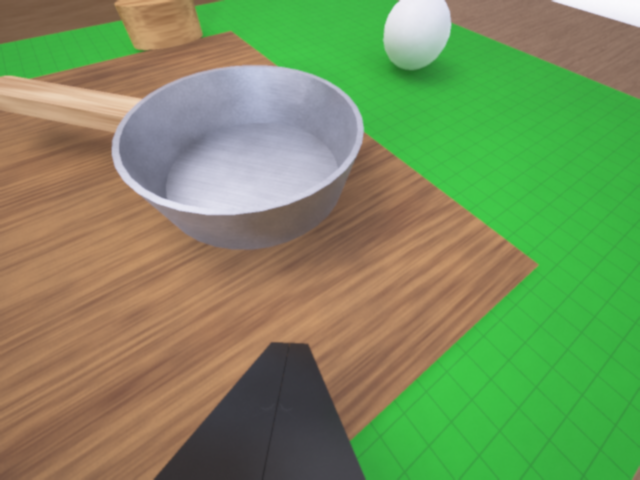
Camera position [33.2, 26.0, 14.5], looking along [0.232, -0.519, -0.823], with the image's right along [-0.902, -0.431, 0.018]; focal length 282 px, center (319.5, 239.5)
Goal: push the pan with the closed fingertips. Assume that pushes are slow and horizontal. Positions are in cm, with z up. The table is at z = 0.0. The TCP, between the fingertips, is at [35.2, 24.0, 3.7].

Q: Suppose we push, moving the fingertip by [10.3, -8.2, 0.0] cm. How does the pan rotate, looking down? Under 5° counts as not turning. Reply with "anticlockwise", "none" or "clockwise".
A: clockwise

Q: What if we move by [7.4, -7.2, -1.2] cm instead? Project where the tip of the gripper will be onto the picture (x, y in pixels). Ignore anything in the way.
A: [241, 184]

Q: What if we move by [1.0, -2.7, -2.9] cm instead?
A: [301, 304]

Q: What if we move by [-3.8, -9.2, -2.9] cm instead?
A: [425, 244]

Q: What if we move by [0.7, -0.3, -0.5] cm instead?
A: [278, 335]
